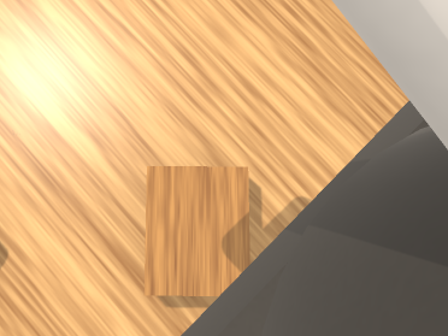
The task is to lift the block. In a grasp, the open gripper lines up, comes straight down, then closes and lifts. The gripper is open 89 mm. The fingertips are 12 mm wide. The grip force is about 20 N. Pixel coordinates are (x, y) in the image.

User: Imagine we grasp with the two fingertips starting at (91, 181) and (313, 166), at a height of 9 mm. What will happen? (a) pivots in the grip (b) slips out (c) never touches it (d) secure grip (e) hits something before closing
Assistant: d
